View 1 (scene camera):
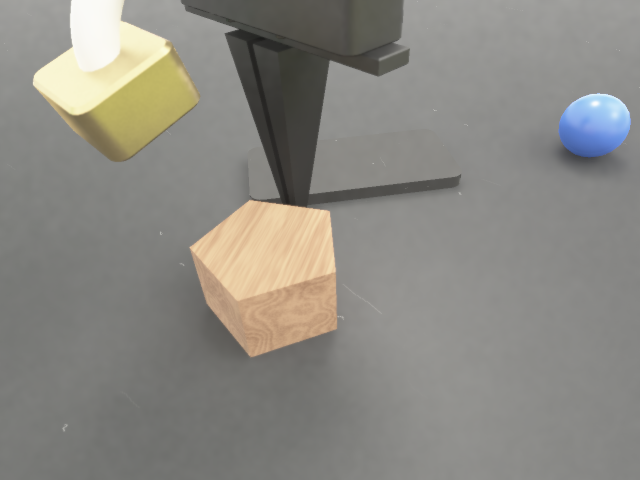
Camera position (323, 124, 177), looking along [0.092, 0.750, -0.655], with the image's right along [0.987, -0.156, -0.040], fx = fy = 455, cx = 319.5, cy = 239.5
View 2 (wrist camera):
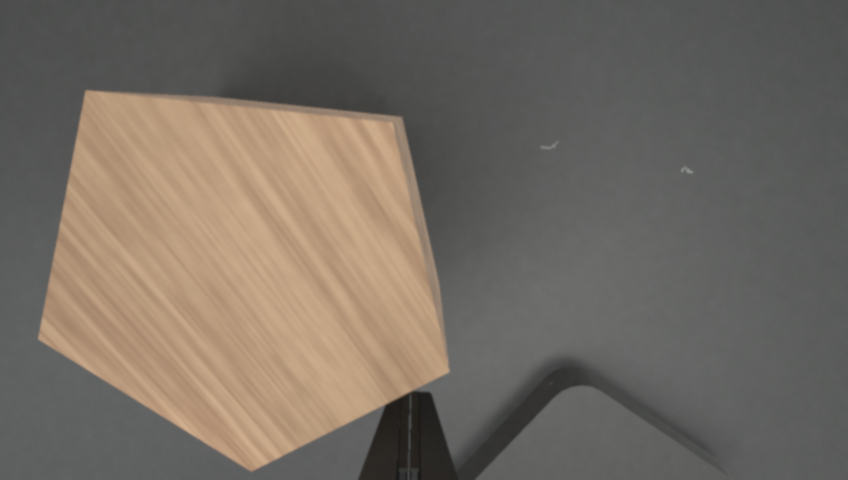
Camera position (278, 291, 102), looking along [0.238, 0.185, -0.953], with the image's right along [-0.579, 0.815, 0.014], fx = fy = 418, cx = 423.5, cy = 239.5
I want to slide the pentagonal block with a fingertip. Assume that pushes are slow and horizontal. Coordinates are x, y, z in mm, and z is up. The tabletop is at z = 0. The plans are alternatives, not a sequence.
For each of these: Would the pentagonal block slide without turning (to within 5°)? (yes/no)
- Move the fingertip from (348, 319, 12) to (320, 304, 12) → no
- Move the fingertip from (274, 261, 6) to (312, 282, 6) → yes
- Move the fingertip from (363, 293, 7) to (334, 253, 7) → no
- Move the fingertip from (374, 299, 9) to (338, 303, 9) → no
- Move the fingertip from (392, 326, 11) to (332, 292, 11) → yes
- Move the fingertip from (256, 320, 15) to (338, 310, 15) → no
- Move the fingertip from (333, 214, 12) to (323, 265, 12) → yes
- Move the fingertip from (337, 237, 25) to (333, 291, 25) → no
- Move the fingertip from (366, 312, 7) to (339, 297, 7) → yes
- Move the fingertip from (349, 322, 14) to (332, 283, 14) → no
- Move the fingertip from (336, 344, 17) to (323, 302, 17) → yes
